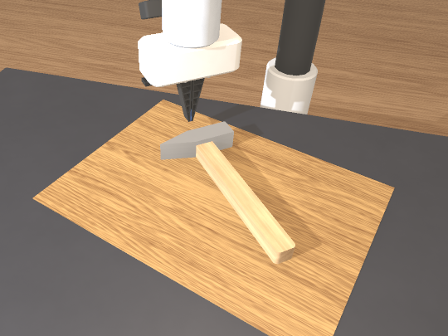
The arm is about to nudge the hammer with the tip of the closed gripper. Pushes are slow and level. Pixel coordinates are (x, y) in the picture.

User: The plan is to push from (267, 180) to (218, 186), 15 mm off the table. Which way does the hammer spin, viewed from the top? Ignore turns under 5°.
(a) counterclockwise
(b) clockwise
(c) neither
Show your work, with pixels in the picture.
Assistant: In the picture, it goes mostly left.
The center of mass is at (205, 146).
The push's line passes below the center of mass.
Pushing left, below the center of mass, turns it clockwise.
Answer: b
